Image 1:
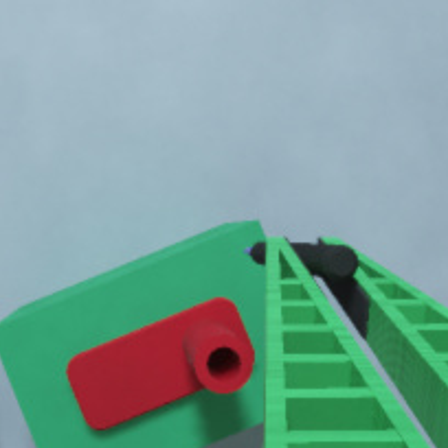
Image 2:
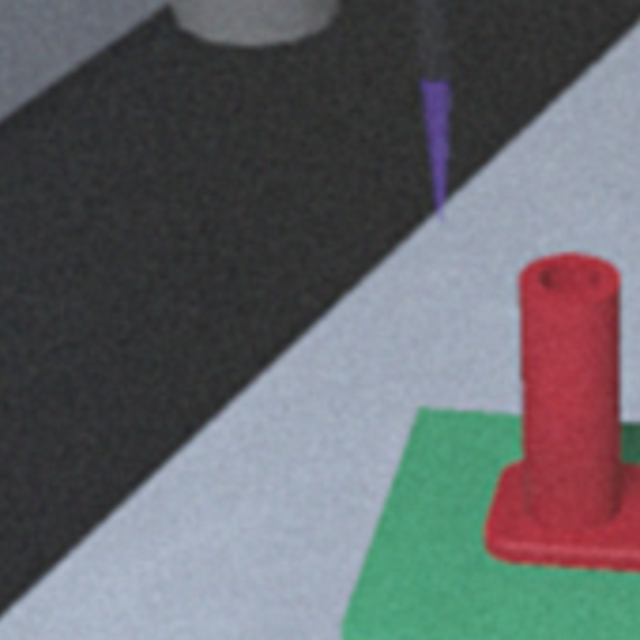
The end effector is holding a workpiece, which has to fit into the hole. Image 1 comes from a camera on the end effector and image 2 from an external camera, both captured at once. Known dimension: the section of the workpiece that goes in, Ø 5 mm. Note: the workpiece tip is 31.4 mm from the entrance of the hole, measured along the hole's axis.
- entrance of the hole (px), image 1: (223, 363)
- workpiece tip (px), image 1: (245, 250)
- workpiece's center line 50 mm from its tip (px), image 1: (276, 254)
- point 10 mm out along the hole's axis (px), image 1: (227, 368)
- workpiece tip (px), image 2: (441, 222)
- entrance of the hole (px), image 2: (569, 278)
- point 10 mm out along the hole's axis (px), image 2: (569, 234)
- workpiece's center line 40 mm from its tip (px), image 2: (433, 19)
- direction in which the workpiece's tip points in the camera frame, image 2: [-0.05, 0.85, 0.53]
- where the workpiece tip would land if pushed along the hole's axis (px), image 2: (447, 369)
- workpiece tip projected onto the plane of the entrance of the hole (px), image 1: (230, 248)
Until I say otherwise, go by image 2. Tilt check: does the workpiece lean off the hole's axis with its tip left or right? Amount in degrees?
0°
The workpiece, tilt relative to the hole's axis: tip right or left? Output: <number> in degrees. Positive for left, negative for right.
0
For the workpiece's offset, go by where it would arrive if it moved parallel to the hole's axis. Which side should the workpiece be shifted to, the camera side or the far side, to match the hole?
The far side, 31.8 mm.
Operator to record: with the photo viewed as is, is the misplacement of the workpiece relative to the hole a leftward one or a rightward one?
Leftward
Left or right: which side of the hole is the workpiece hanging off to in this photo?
left
